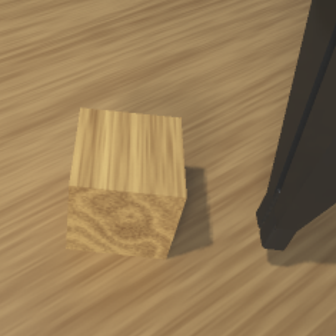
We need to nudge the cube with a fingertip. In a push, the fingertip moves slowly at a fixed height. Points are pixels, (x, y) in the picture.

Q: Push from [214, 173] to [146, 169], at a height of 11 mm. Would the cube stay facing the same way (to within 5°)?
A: No
